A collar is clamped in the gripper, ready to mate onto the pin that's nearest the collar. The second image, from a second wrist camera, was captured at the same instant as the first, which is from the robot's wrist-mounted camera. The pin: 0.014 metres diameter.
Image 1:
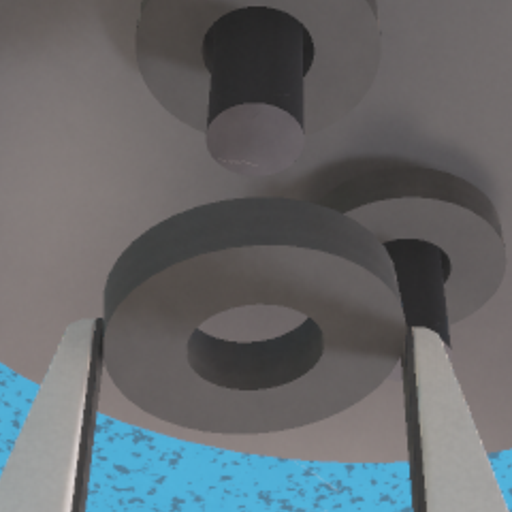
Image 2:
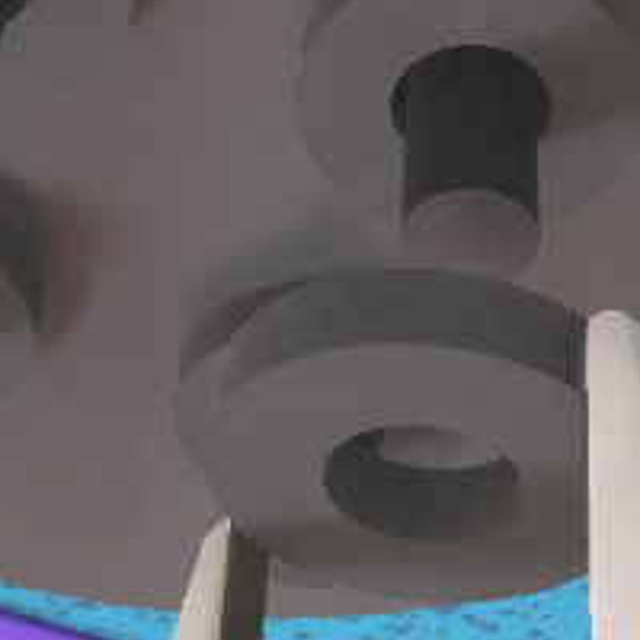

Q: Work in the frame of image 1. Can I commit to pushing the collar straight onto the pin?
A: No. Swing the collar's tail end 5.5 degrees left, pivoting on its leading end. Move the collar 4.9 mm closer to the camera. Then push it straight on.
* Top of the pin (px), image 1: [255, 140]
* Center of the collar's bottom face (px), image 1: [250, 300]
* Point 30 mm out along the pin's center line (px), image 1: [250, 301]
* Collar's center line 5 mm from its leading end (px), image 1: [253, 330]
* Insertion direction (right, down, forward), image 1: [-0.01, -0.74, 0.67]
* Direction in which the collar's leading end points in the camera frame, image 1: [-0.10, -0.74, 0.66]
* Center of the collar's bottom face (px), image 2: [432, 411]
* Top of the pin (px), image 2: [470, 240]
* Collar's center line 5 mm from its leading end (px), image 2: [427, 457]
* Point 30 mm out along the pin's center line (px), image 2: [468, 476]
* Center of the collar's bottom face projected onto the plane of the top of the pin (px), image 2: [437, 213]
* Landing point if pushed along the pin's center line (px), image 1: [254, 165]
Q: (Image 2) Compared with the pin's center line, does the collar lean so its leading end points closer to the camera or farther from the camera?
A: Closer
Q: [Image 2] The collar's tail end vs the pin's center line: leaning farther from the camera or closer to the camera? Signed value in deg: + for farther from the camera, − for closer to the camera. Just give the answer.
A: 3.6
